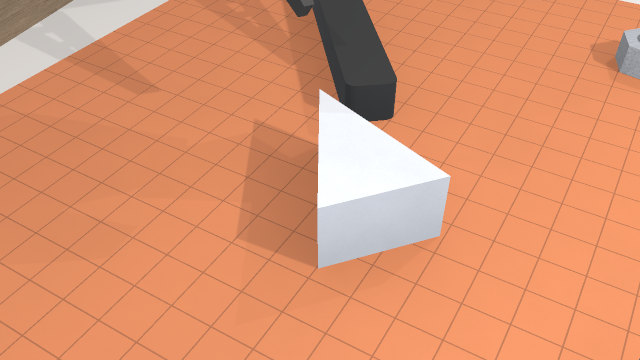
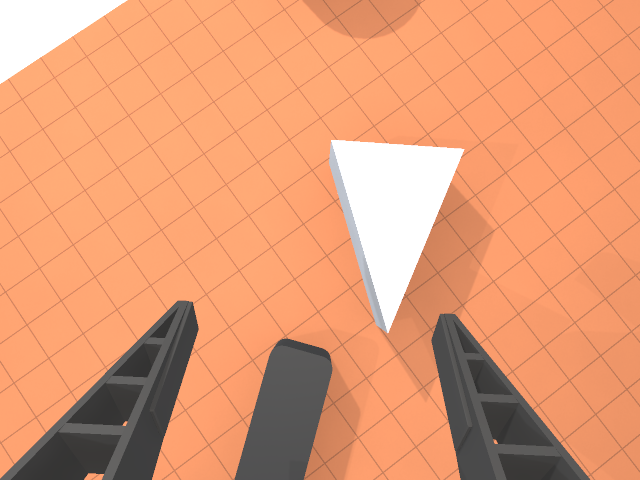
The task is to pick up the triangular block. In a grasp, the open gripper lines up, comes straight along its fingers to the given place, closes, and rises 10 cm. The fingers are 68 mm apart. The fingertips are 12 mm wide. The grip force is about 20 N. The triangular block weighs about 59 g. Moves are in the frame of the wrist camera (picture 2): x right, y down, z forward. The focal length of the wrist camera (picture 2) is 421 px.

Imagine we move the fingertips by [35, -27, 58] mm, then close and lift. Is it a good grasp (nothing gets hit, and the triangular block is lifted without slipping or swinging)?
Yes
